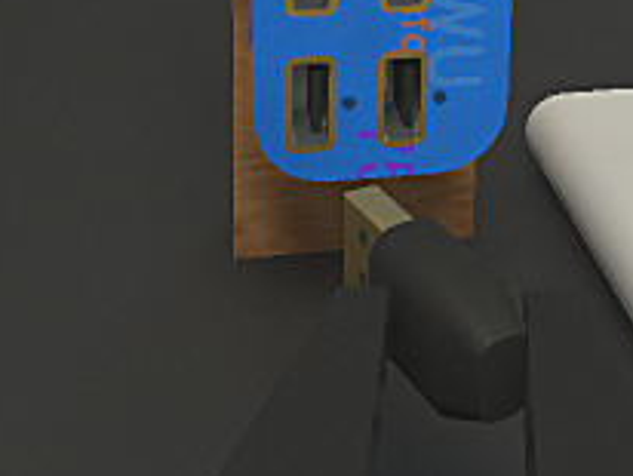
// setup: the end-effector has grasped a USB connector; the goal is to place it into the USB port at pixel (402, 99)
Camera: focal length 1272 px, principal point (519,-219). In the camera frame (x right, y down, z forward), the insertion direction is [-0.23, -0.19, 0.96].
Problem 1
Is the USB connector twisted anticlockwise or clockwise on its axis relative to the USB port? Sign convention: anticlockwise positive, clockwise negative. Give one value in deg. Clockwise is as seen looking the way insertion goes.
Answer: 0
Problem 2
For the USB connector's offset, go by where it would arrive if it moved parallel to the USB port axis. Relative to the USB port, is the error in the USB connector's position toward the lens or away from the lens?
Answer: Away from the lens
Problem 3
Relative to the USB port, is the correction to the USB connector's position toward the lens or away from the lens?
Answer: Toward the lens
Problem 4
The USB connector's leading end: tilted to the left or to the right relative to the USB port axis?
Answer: left
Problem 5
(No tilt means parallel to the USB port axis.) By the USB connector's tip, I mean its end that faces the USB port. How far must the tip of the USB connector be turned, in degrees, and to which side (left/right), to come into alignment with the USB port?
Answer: 20 degrees, right
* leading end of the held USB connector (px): (359,233)
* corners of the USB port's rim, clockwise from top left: (385,58), (421,57), (419,138), (383,141)
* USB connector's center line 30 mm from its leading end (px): (485,359)
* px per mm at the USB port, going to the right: 6.9
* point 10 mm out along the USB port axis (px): (412,129)
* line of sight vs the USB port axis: 26°
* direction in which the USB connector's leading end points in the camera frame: [-0.54, -0.14, 0.83]
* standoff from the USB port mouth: 29 mm
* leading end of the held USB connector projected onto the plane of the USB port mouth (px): (338,129)
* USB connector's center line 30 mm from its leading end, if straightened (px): (390,390)
